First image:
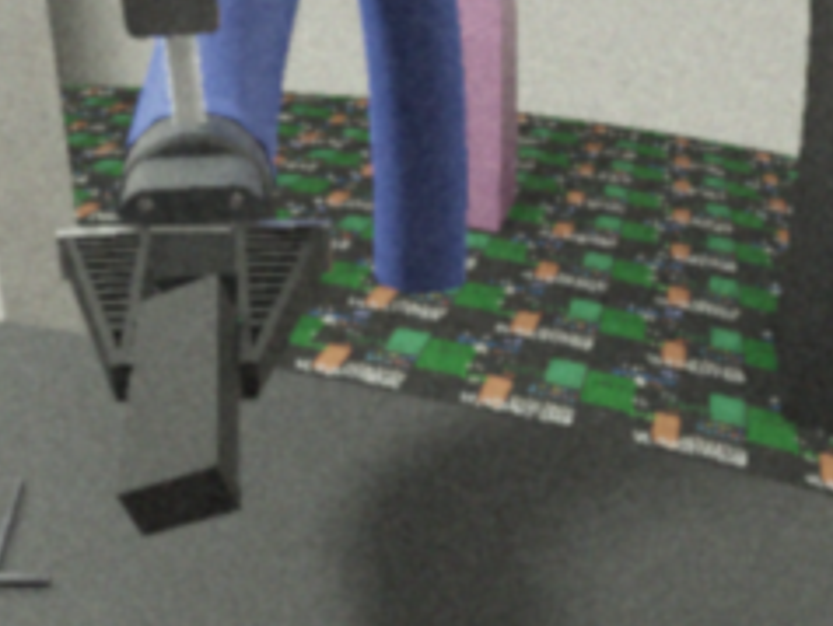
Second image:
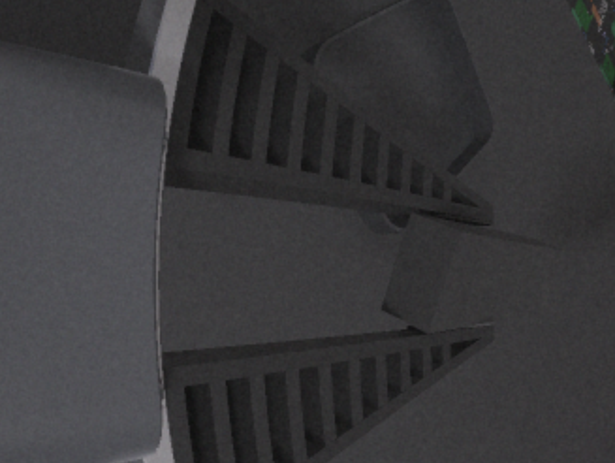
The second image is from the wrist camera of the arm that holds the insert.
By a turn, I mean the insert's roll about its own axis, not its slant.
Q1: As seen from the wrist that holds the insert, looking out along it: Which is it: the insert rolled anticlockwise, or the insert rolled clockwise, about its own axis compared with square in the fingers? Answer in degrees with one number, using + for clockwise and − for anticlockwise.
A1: 21
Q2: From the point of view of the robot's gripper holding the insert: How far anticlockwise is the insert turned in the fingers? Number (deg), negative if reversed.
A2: -21
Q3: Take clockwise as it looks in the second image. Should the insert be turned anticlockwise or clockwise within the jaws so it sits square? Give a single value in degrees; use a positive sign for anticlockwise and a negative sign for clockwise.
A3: 21
